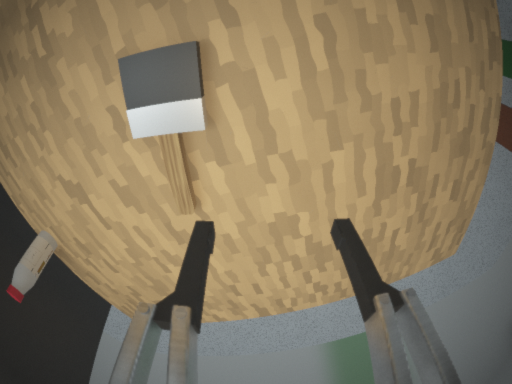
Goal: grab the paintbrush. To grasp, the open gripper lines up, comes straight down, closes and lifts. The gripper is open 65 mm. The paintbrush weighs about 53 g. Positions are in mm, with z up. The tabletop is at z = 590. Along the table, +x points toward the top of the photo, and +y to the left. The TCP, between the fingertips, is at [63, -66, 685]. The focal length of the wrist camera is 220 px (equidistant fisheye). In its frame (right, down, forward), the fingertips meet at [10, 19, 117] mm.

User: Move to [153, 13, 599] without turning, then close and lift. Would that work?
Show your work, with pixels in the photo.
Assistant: Open fingertips: [126, 64] and [203, 52]
Their height above the table: 9 mm
Way in: a finger hits the paintbrush at [124, 70].
Answer: No
